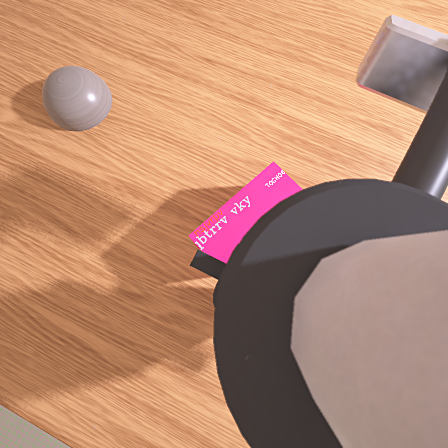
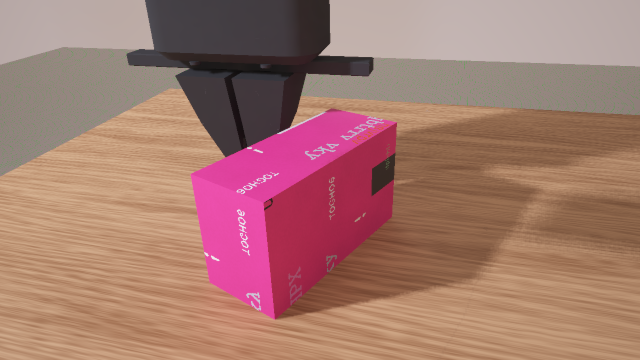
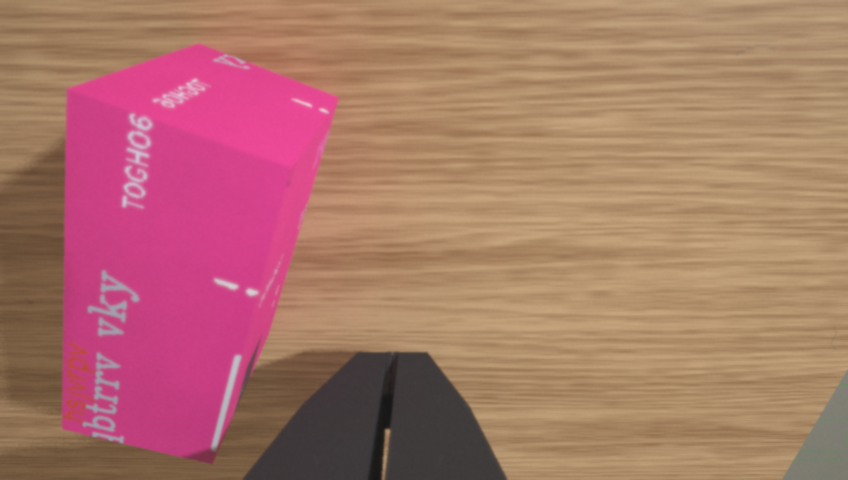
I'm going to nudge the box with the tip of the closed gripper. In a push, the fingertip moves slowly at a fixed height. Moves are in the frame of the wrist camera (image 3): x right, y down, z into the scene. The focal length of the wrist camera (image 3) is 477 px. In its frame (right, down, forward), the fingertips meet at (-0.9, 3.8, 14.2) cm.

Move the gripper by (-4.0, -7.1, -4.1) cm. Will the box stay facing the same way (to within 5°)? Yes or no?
No

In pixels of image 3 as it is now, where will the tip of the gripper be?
(195, 87)

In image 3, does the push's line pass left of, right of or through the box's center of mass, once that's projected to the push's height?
Right of it
